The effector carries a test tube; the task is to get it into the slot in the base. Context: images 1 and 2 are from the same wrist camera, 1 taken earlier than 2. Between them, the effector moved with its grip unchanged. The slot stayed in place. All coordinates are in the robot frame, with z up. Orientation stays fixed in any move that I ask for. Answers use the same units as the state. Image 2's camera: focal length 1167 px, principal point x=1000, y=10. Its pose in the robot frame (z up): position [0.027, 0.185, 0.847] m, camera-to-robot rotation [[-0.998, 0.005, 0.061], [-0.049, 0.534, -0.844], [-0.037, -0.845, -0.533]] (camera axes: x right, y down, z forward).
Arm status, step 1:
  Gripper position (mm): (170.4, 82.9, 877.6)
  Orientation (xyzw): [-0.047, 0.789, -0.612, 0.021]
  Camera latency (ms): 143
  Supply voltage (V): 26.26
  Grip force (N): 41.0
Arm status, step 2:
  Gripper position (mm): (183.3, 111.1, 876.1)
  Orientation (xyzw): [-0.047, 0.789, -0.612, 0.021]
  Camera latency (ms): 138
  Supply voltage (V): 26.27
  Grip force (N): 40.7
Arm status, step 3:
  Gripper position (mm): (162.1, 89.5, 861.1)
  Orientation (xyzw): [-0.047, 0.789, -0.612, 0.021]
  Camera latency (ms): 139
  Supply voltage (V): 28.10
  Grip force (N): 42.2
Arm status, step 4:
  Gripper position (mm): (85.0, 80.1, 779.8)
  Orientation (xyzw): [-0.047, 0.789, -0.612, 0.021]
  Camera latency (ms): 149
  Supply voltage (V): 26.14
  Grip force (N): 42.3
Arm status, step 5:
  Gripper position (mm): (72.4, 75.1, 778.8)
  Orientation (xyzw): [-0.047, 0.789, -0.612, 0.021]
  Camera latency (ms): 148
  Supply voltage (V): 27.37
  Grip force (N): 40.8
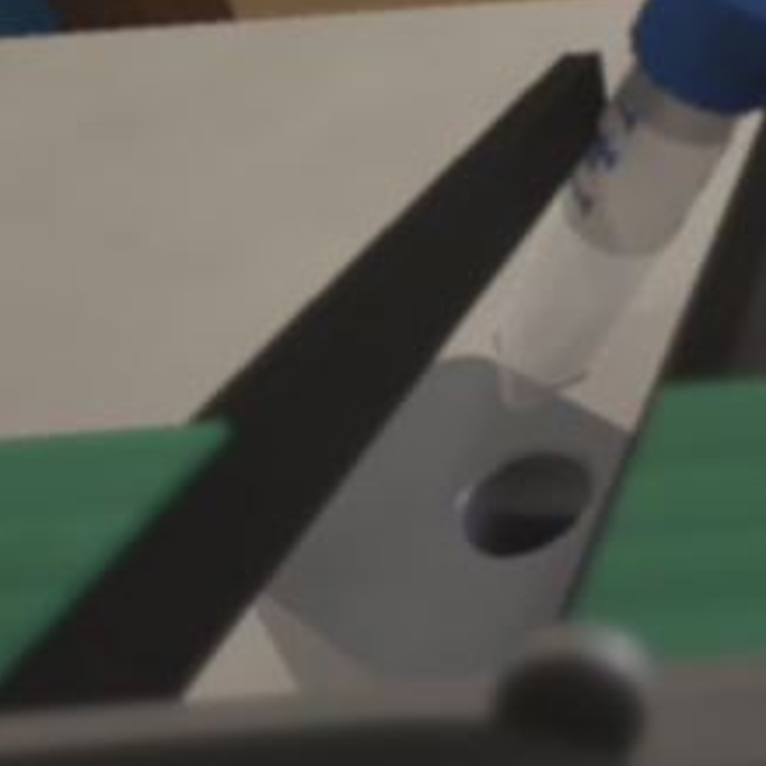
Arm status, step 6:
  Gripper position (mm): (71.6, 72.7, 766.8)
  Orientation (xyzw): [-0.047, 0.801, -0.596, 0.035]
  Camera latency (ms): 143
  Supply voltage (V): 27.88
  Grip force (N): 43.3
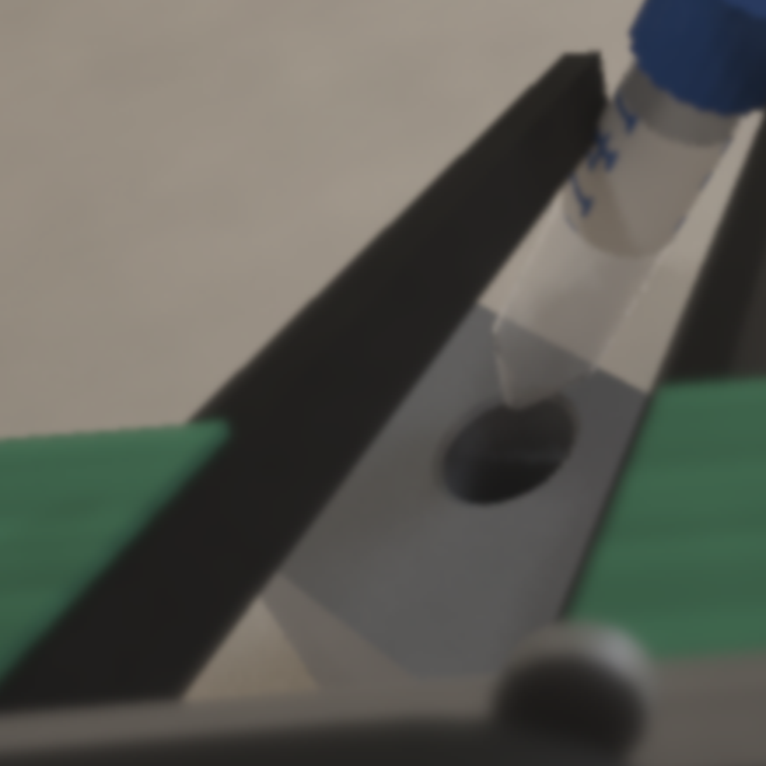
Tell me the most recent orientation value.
[-0.047, 0.801, -0.596, 0.035]
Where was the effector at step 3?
(162.1, 89.5, 861.1)
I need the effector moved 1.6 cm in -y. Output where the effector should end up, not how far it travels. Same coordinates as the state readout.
(71.6, 56.7, 766.8)
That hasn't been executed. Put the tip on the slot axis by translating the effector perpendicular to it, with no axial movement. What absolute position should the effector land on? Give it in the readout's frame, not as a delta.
(70.6, 79.3, 766.8)
